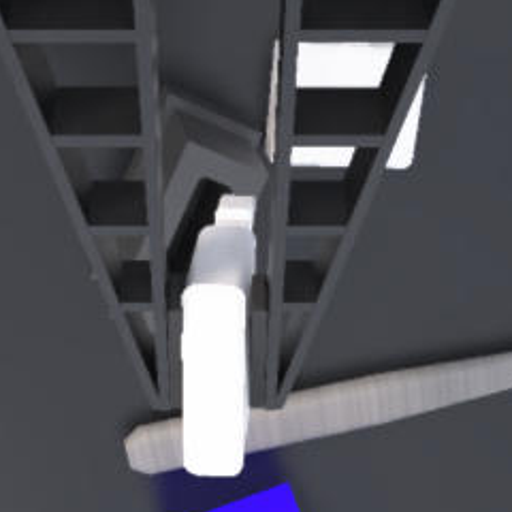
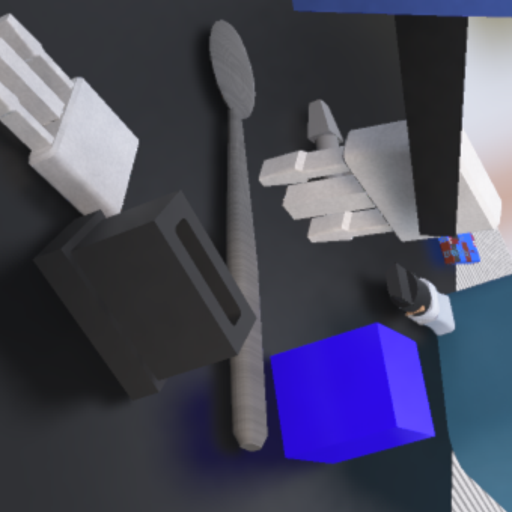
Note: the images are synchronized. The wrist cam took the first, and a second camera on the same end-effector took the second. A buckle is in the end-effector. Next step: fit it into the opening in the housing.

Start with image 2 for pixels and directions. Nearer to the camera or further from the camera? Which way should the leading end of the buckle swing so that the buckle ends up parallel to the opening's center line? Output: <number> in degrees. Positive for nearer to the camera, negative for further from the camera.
9
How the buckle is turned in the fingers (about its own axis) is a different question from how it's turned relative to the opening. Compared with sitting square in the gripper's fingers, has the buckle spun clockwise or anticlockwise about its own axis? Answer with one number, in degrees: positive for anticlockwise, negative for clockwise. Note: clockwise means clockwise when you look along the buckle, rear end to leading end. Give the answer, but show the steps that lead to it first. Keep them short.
Across its leading end, its midline runs from (286, 212) to (292, 193)
Square in the fingers, that would run from (286, 212) to (292, 193)
So it's rolled about 0°
Final answer: 0
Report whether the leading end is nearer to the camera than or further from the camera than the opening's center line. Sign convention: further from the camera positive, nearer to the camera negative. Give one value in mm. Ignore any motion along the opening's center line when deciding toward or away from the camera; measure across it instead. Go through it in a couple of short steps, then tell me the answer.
Image 2: leading end at (289, 202), opening at (209, 272)
Image 1: leading end at (237, 263), opening at (187, 248)
Let g be the gap along the axis, d the offset away from image 2's camera, and s the offset downward in image 2
s ≈ -8.8 mm
In image 2 it looks 21.6 mm out along the axis: 0.87 g + 0.48 d + 0.01 s = 21.6
In image 1 it looks 5.0 mm out along the axis: 0.38 g + 0.81 d + 0.45 s = 5.0
Solving: g = 25.4 mm, d = -0.9 mm
Final answer: -0.9
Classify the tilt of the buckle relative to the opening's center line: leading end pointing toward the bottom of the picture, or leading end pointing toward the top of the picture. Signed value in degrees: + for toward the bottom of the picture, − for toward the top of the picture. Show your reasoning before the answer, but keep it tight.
Leading end at (289, 202)
30 mm back along its center line: (411, 183)
If it were straight, that would be at (412, 158)
The difference has a component of 23.7 px toward the bottom of the picture
At about 4.76 px/mm, that's 23.7 / 4.76 = 5.0 mm
Its rear end leans asin(5.0 / 30) = 10° that way, so its leading end points toward the top of the picture
Final answer: -10
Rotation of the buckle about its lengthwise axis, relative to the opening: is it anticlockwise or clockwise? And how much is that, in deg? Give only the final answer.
Anticlockwise, 25 degrees
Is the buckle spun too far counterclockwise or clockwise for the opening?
Counterclockwise
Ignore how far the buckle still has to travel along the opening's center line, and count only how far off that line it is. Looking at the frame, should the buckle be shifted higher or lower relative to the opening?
Lower
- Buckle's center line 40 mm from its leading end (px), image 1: (216, 371)
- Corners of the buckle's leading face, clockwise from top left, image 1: (221, 195), (255, 196), (252, 326), (220, 325)
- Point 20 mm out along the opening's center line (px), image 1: (201, 290)
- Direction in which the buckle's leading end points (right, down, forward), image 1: [0.09, -0.56, 0.83]
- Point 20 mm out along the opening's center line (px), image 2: (284, 246)
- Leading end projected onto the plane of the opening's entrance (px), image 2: (193, 237)
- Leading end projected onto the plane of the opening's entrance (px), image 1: (216, 211)
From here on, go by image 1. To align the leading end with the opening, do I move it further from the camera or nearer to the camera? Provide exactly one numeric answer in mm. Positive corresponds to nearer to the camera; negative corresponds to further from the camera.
-4.7
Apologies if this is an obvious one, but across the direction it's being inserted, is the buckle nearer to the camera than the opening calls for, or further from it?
nearer
